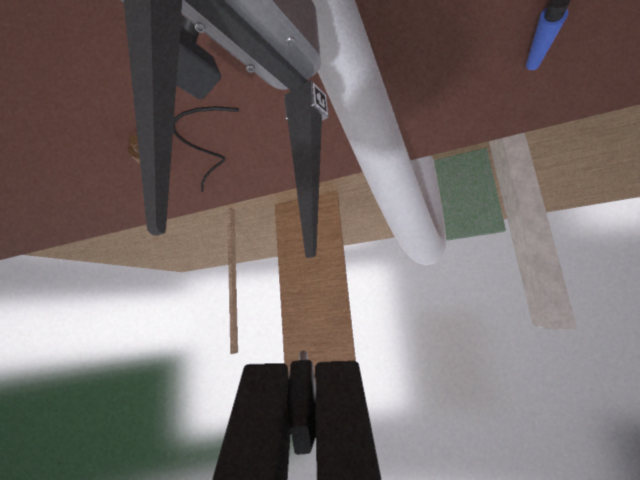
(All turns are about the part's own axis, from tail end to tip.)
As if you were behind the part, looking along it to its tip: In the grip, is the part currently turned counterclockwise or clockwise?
counterclockwise
